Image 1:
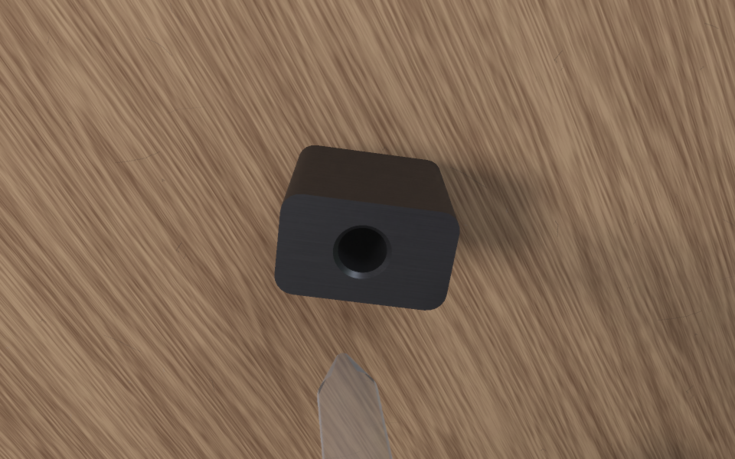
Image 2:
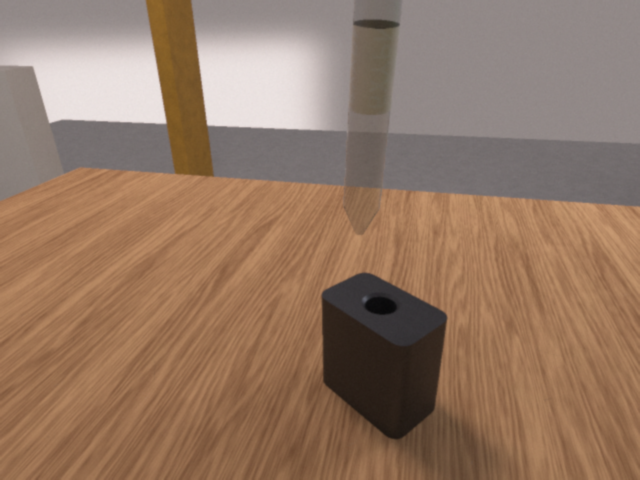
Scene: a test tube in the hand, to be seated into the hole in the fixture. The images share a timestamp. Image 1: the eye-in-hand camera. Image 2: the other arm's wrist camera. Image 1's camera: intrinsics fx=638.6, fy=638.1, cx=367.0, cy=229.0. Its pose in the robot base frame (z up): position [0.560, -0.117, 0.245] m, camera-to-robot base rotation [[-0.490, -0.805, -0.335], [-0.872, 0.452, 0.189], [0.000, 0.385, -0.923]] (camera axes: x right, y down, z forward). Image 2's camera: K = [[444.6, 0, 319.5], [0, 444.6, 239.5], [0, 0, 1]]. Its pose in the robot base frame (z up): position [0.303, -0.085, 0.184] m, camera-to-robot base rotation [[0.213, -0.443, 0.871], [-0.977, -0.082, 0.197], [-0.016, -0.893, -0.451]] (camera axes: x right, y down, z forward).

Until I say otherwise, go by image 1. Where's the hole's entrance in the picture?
(362, 252)
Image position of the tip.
(342, 358)
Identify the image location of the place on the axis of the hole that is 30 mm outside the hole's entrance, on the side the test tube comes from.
(361, 297)
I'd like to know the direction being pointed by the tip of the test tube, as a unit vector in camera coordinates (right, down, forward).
[-0.13, -0.47, 0.87]
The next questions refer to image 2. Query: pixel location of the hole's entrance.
(380, 303)
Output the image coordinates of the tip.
(359, 232)
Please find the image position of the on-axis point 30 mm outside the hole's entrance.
(383, 249)
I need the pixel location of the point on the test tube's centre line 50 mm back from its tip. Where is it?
(368, 122)
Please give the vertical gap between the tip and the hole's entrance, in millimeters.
42 mm
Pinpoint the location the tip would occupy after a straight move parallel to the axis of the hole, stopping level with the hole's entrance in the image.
(357, 310)
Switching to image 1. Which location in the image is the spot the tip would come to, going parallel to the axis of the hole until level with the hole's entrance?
(347, 286)
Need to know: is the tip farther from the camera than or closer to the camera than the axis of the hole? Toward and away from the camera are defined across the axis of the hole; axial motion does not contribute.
Farther
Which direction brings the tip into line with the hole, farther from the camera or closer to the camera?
Closer
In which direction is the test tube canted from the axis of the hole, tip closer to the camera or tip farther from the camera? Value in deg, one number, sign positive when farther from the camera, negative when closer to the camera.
-5
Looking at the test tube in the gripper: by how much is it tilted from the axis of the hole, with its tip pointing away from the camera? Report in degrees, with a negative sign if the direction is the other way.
-5
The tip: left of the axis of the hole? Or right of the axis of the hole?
Left
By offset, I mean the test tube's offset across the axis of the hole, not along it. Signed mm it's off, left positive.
5 mm
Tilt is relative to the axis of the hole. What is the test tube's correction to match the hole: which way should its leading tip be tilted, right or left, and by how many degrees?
Right, 8 degrees
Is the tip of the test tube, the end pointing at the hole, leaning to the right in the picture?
No
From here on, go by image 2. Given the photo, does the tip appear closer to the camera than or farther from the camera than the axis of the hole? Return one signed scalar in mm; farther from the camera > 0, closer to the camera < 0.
-7
